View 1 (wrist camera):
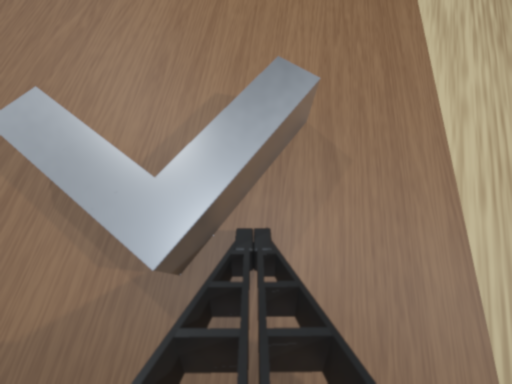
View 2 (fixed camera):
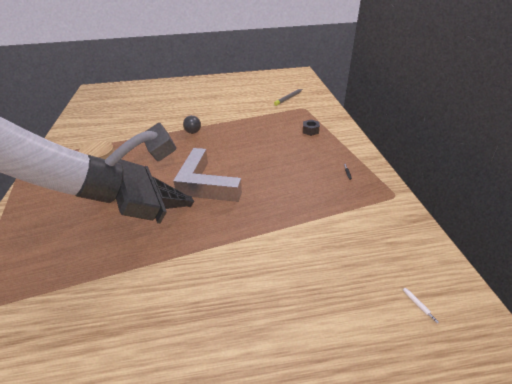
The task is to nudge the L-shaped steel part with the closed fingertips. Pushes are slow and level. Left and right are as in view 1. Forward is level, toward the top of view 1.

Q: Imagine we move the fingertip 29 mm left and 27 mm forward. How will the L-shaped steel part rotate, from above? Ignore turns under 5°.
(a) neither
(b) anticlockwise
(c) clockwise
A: a

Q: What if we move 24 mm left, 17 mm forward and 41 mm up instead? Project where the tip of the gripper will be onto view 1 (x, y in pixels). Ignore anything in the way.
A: (188, 170)

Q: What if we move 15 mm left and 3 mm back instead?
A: (224, 243)
